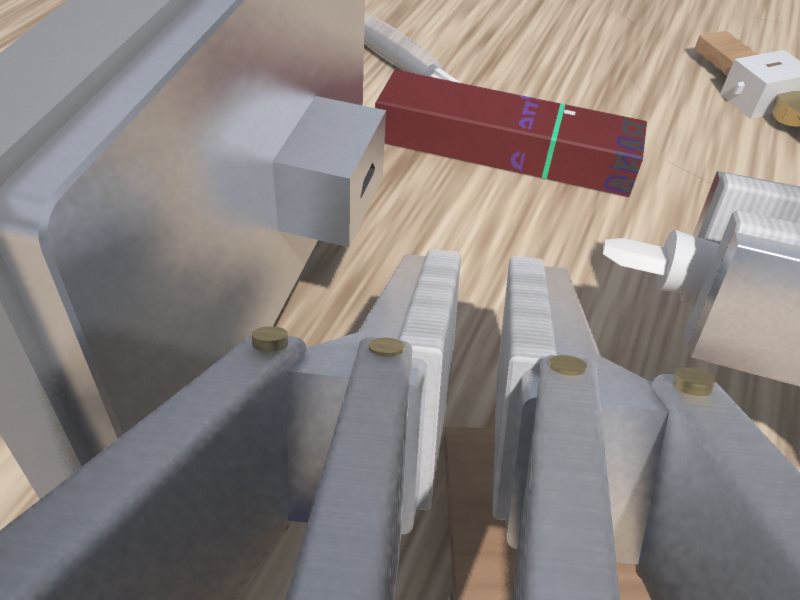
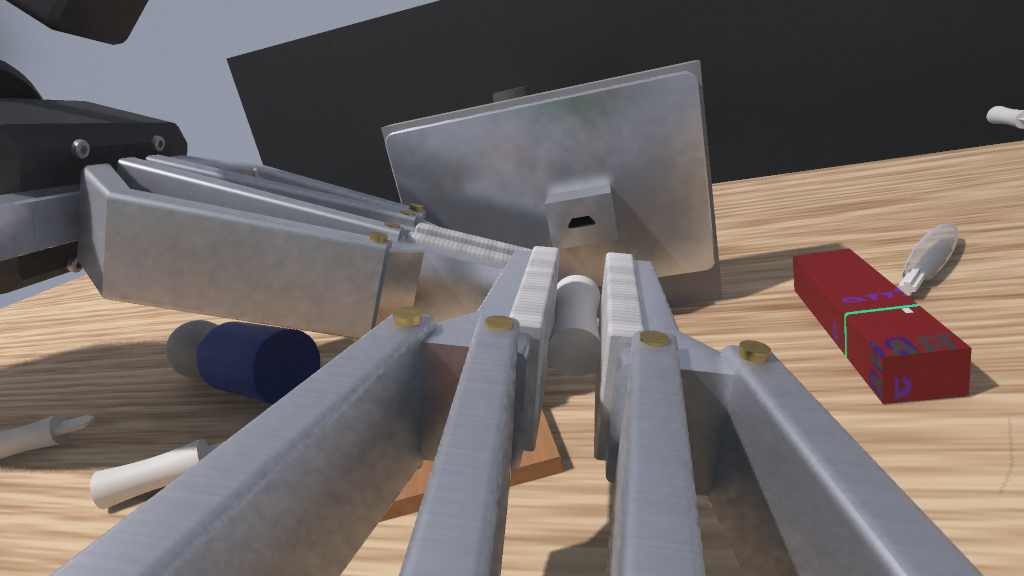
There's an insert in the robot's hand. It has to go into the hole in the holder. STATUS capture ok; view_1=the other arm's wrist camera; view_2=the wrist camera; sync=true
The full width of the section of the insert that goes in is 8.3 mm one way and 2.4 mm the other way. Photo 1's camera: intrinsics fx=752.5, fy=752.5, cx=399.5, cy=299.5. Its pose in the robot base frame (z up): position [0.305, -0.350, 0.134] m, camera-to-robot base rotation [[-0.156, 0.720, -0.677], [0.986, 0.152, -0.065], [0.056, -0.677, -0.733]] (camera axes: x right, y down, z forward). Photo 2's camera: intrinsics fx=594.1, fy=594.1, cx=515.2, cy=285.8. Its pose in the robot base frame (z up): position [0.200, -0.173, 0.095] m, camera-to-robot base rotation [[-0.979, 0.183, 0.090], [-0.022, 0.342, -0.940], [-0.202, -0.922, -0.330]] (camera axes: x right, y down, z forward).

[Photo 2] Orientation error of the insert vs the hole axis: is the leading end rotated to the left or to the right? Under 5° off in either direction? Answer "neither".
neither
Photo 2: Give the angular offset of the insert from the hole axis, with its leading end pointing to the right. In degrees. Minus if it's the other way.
-1
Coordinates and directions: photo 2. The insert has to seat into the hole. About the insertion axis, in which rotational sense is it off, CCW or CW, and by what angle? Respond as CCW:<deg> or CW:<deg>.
CW:14
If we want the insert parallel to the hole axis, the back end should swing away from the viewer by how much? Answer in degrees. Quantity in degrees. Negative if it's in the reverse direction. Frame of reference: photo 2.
-1
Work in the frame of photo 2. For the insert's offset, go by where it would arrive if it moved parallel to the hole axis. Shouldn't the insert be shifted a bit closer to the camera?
Yes
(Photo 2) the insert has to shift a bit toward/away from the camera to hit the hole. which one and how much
toward, 3.4 mm
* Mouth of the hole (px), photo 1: [367, 178]
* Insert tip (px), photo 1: [603, 245]
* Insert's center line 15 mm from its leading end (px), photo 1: [685, 264]
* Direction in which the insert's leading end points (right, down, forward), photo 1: [-0.97, -0.23, 0.11]
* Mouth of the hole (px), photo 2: [581, 221]
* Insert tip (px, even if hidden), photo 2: [577, 279]
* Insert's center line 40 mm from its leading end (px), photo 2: [574, 350]
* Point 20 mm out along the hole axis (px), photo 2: [579, 238]
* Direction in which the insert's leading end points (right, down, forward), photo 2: [0.11, -0.38, 0.92]
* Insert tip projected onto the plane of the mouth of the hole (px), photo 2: [582, 231]
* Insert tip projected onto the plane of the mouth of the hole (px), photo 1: [367, 193]
